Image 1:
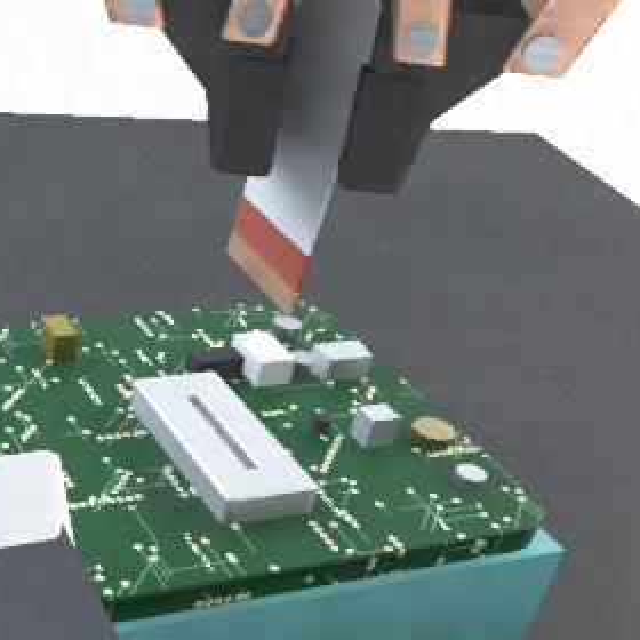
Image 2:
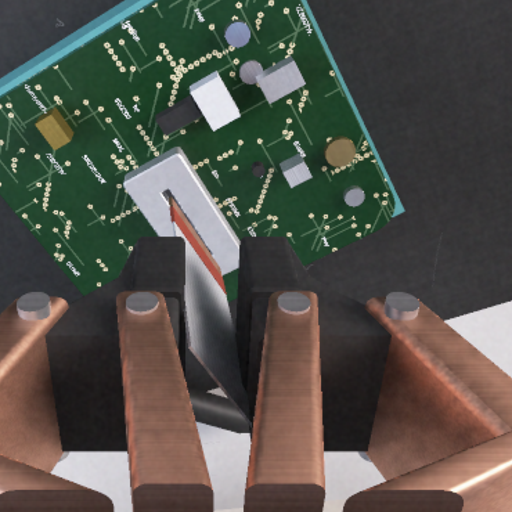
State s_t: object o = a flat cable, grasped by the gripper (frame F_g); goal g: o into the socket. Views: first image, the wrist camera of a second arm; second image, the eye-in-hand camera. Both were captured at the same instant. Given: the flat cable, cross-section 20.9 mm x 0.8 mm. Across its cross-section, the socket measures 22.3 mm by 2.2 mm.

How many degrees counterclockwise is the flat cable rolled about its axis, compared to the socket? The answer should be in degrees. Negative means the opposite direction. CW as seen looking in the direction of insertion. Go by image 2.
0
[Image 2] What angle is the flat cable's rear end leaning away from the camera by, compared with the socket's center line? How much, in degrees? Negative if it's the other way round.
1
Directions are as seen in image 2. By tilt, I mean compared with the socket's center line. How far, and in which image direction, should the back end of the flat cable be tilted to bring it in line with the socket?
4° to the left
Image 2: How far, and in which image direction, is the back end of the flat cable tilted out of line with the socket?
4° to the right
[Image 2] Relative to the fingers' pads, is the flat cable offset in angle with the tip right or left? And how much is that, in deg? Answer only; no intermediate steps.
5 degrees left
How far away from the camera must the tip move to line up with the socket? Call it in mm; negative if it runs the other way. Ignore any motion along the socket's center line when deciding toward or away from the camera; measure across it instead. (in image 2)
10.1
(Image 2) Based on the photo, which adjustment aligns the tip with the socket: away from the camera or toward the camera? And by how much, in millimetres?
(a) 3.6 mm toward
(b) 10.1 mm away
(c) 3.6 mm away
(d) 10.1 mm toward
b
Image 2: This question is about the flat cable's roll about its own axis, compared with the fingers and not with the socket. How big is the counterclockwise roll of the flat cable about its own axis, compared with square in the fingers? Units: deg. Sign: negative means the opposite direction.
30
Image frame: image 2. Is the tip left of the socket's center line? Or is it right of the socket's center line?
Right
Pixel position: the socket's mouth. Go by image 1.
(221, 429)
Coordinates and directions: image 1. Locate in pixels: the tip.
(257, 282)
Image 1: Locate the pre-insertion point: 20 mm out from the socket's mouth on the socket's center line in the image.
(246, 320)
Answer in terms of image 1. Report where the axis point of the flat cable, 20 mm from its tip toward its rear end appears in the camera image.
(294, 161)
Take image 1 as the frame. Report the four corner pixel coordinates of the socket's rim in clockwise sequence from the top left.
(186, 395), (197, 394), (259, 466), (247, 468)
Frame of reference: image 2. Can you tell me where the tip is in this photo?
(195, 234)
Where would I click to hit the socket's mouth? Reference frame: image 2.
(188, 225)
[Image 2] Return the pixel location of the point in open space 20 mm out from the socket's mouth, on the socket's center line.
(190, 269)
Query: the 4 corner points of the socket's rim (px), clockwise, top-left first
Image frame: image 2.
(161, 193), (168, 189), (213, 255), (206, 259)
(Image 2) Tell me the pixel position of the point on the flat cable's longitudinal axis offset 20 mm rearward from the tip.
(205, 290)
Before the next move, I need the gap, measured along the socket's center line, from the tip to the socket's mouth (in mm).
21.8
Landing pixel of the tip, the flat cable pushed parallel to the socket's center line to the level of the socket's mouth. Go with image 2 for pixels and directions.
(192, 189)
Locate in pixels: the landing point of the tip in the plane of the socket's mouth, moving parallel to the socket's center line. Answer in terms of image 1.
(230, 399)
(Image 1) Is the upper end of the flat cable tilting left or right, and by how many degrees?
Right, 4 degrees
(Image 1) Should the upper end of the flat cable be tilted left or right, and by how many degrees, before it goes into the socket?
Left, 4 degrees
